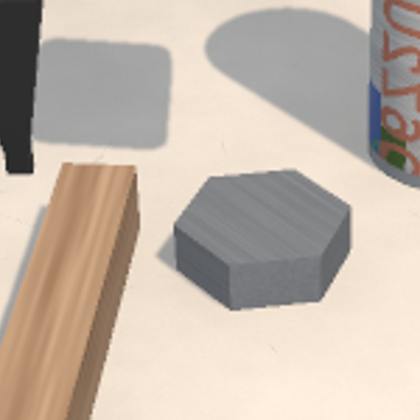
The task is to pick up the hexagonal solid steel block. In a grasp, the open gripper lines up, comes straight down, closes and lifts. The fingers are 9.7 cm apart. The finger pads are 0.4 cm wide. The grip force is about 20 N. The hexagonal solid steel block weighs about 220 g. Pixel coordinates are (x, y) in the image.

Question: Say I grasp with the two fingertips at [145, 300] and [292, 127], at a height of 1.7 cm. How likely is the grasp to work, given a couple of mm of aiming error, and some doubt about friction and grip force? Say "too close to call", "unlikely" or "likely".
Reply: too close to call
